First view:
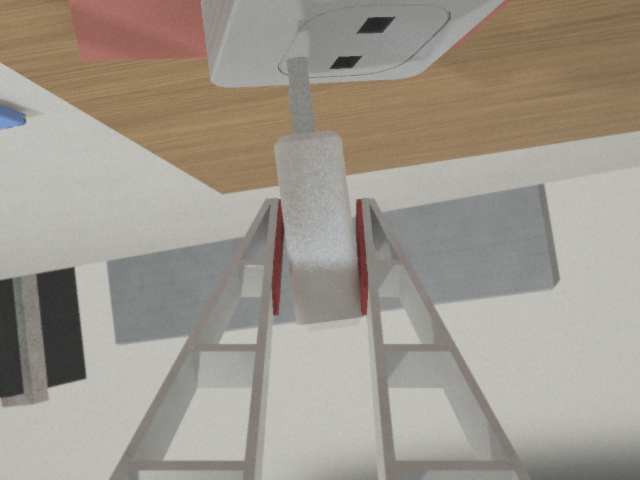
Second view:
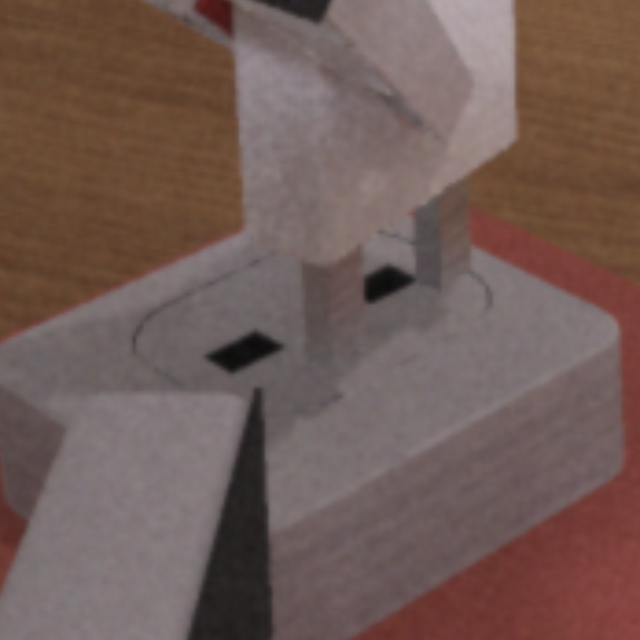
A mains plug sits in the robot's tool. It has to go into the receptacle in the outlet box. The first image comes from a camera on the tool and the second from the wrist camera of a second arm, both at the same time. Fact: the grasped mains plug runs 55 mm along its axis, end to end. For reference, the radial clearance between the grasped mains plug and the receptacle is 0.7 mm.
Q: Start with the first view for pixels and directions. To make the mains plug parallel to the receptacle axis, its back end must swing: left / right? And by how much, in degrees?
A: right, 1 degree
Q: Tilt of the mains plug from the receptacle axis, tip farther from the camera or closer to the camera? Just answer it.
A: closer
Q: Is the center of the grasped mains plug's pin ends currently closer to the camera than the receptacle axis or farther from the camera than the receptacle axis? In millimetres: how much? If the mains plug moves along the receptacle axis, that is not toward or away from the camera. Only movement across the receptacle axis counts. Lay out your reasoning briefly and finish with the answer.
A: The first view: tip at (296, 76), receptacle at (359, 45)
The second view: tip at (391, 316), receptacle at (313, 317)
Let g be the gap along the axis, d the offset away from the first view's camera, and s the offset to the right in the first view
s ≈ -15.1 mm
In the first view it looks 4.3 mm out along the axis: 0.94 g + 0.34 d + 0.02 s = 4.3
In the second view it looks 9.4 mm across the axis (right is positive): 0.58 d - 0.82 s = 9.4
Solving: g = 6.8 mm, d = -5.1 mm
So: closer, 5.1 mm
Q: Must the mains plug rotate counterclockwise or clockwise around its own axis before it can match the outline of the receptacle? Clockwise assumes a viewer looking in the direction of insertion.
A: clockwise
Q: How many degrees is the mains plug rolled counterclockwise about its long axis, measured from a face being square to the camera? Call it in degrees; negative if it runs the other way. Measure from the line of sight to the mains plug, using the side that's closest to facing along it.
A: -2
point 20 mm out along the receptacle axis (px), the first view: (372, 130)
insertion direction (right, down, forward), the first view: [-0.14, -0.99, 0.08]
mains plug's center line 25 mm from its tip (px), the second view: (384, 130)
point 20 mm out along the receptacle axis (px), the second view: (300, 178)
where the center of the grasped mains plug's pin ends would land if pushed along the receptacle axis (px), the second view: (395, 362)
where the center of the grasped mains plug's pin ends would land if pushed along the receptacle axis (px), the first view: (292, 47)
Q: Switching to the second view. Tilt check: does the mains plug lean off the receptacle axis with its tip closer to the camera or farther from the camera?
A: closer
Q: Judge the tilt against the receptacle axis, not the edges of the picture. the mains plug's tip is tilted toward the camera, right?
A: yes
